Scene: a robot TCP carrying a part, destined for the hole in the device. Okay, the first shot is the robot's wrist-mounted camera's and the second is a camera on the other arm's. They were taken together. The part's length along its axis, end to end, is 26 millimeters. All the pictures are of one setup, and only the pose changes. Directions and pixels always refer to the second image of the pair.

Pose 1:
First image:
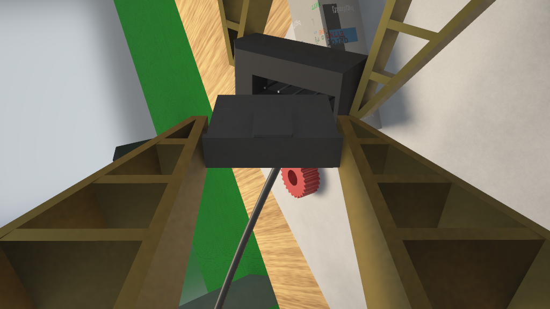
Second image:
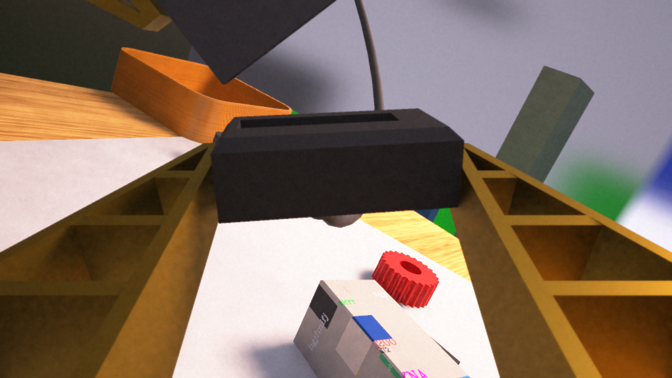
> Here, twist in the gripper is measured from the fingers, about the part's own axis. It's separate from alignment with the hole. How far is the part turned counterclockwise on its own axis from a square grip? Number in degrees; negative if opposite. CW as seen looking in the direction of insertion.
0.0
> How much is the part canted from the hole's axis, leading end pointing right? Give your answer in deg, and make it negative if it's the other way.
33.7
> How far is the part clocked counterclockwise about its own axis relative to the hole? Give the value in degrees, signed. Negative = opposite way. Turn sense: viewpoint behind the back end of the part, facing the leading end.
1.2
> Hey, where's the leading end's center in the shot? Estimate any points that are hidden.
(294, 32)
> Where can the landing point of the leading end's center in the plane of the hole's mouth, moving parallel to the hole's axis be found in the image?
(299, 124)

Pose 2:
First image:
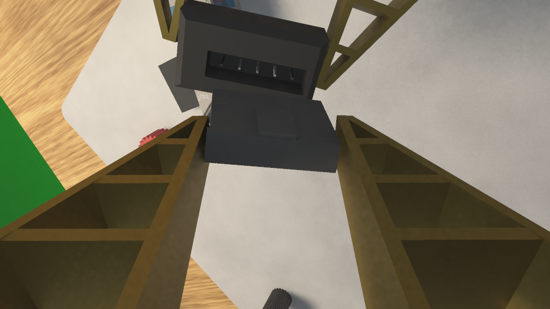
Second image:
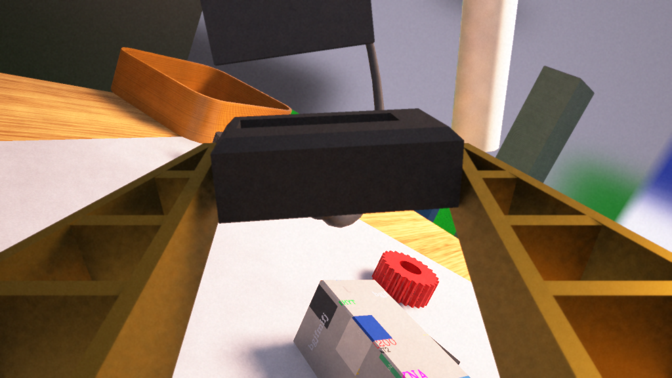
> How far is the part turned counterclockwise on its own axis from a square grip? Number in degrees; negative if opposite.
-10.0
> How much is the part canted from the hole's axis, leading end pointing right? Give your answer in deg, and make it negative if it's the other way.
5.8
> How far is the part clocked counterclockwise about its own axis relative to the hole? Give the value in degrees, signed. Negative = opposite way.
1.7
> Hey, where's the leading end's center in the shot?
(294, 53)
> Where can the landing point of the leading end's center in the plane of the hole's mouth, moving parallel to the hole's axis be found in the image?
(298, 117)

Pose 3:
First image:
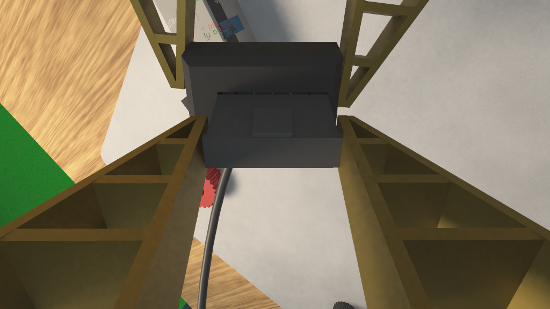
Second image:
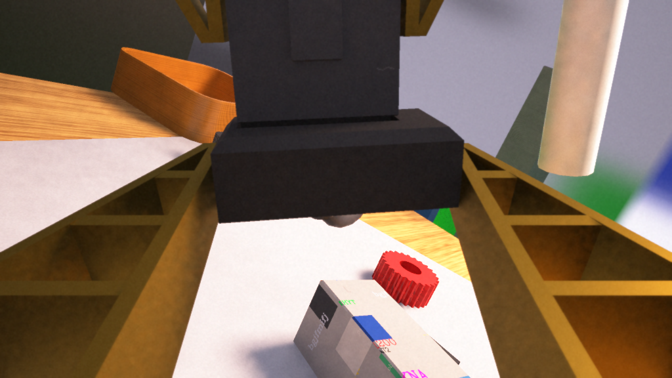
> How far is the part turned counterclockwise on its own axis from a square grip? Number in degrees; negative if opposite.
0.0
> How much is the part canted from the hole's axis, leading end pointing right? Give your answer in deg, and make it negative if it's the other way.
0.0
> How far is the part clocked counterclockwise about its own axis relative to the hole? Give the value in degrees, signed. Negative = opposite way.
0.0
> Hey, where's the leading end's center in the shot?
(317, 116)
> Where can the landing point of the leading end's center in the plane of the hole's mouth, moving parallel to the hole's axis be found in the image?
(317, 120)

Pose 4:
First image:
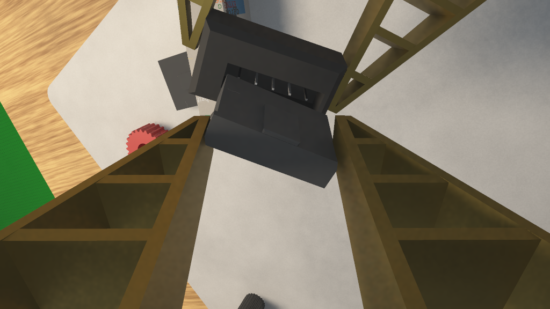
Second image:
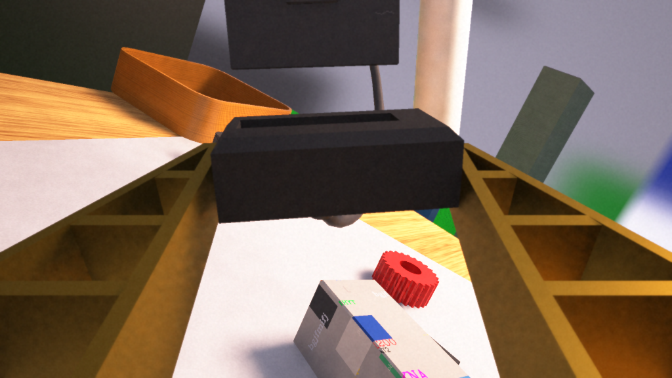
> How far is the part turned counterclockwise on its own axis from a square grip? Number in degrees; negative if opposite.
-24.4
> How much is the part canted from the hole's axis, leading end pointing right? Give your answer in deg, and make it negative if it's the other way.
0.1
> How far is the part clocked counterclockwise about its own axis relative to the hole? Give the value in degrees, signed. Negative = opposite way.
-5.6
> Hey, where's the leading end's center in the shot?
(315, 66)
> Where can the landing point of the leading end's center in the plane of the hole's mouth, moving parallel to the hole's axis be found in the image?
(317, 120)
